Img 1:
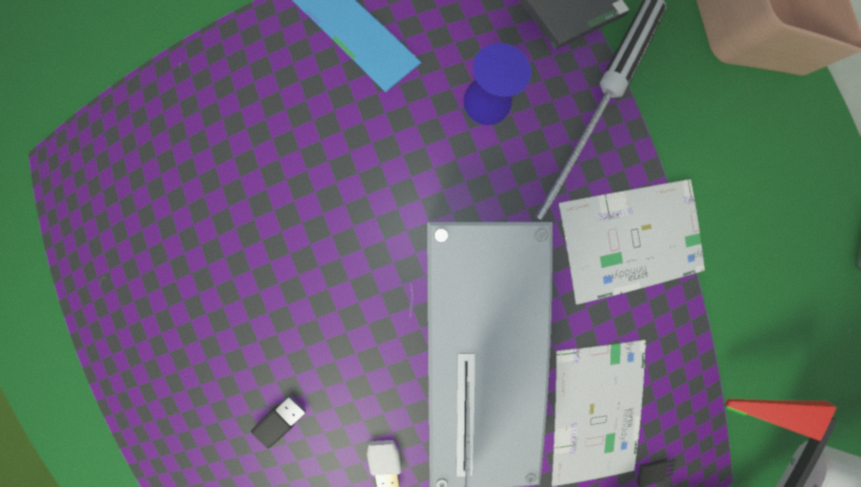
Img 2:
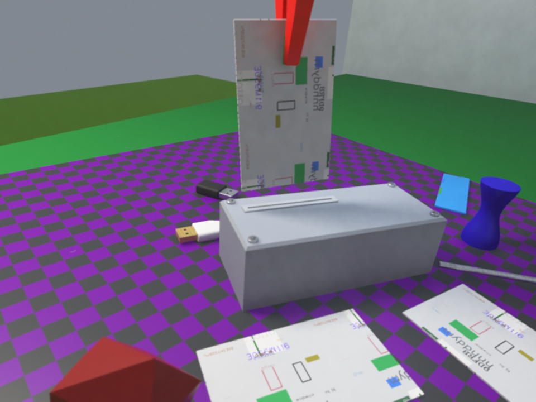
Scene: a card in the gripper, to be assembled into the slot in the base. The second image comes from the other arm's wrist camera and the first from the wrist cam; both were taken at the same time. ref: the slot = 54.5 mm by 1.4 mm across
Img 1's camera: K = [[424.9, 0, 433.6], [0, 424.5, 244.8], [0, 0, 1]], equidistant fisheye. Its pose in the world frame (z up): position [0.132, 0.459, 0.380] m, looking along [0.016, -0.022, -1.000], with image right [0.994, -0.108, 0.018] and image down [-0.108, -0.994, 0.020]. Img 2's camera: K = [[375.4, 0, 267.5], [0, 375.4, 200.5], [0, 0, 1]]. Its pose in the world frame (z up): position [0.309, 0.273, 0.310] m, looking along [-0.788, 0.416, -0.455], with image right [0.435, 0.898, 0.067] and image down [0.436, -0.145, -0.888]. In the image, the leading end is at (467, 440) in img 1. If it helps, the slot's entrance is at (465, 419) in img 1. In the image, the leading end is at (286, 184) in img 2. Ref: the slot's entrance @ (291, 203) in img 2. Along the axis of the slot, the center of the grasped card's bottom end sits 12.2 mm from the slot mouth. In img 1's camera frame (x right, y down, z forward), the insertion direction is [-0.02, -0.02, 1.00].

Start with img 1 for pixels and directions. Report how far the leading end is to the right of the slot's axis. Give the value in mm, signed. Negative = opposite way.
-1.2
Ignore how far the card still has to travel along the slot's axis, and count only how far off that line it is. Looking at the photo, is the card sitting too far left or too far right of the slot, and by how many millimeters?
Too far left, 1.2 mm
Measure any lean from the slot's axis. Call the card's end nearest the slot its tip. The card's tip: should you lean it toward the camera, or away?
away
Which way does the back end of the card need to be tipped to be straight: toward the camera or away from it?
The back end needs to be tipped toward the camera.
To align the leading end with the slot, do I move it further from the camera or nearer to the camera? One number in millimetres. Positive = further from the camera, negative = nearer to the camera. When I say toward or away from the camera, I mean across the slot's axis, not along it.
-4.1
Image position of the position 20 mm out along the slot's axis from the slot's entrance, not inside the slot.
(470, 439)
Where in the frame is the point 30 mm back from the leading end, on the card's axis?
(466, 481)
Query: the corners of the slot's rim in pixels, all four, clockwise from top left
(464, 362), (467, 362), (466, 469), (463, 469)
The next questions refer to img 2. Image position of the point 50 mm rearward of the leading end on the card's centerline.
(287, 95)
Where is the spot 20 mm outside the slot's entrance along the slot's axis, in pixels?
(294, 171)
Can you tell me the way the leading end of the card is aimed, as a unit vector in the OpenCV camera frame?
[0.02, 0.92, 0.40]
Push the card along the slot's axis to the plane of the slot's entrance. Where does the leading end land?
(284, 203)
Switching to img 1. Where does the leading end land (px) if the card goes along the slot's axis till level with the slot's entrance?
(464, 427)
